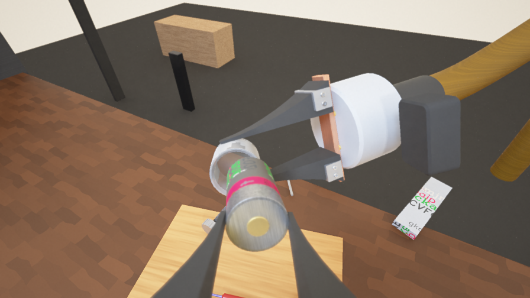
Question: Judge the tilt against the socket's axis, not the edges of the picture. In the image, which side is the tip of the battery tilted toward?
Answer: Left
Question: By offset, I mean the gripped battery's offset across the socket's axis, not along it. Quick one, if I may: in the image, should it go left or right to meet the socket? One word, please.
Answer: left
